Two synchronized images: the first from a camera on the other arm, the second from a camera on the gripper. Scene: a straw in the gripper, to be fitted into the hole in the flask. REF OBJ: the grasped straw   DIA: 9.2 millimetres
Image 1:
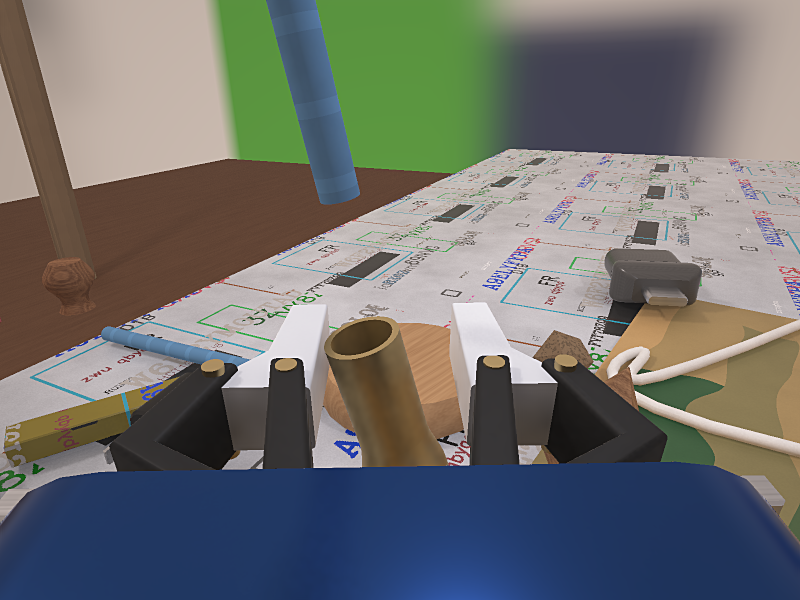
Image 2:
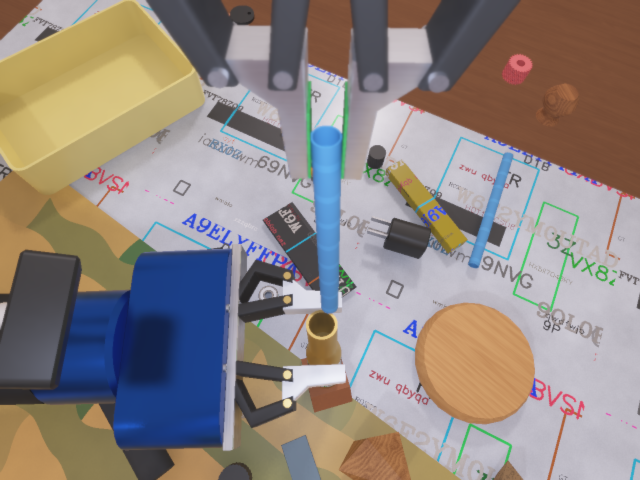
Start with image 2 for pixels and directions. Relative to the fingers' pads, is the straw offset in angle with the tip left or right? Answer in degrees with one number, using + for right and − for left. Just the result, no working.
2
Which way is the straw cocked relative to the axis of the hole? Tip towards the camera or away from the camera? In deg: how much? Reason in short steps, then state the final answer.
If it were straight, the straw would be seen about 26° from end-on
It's seen about 23° from end-on
Its tail end leans 26 - 23 = 3° towards the camera, so its tip points away from the camera
Answer: 3° away
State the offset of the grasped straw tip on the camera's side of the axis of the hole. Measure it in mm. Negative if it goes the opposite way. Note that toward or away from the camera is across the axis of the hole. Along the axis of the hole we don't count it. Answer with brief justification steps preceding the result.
Image 2: tip at (329, 305), hole at (321, 324)
Image 1: tip at (340, 197), hole at (361, 336)
Let g be the gap along the axis, d the offset away from image 2's camera, and s the offset to the right in image 2
s ≈ 4.9 mm
In image 2 it looks 9.5 mm out along the axis: 0.41 g + 0.91 d - 0.02 s = 9.5
In image 1 it looks 31.2 mm out along the axis: 0.88 g + 0.09 d + 0.47 s = 31.2
Solving: g = 33.3 mm, d = -4.5 mm
Answer: 4.5
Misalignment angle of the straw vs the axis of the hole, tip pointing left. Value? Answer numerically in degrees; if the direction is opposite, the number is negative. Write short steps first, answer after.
Tip at (329, 305)
50 mm back along its center line: (328, 259)
If it were straight, that would be at (328, 253)
The difference has a component of 0.4 px right
At about 2.31 px/mm, that's 0.4 / 2.31 = 0.2 mm
Its tail end leans asin(0.2 / 50) = 0° that way
Answer: 0
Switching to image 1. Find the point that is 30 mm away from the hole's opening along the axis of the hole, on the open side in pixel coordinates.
(323, 223)
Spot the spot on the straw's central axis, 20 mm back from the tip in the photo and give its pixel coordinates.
(316, 104)
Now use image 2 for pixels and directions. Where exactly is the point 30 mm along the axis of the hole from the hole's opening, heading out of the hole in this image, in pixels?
(320, 301)
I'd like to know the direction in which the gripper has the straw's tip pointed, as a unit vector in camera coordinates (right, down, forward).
[0.03, 0.53, 0.85]
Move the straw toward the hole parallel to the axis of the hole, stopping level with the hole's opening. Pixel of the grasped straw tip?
(330, 330)
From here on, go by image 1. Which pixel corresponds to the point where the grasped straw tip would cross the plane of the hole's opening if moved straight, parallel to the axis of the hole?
(378, 322)
